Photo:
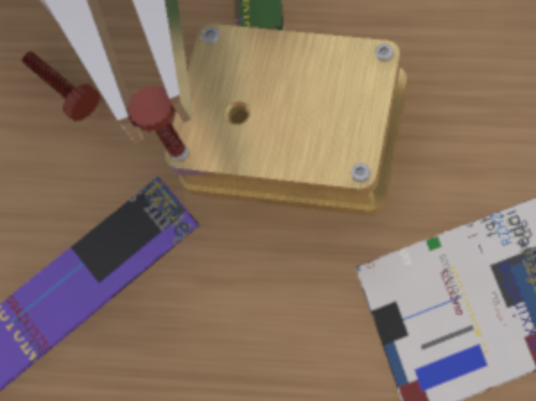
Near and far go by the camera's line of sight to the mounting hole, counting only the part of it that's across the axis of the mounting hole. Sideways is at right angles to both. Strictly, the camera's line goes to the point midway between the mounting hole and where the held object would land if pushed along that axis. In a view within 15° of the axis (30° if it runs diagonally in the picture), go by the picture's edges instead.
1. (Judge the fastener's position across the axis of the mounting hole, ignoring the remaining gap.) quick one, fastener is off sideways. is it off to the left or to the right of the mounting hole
to the left
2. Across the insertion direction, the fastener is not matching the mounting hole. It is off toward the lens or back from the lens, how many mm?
Toward the lens, 11.9 mm.
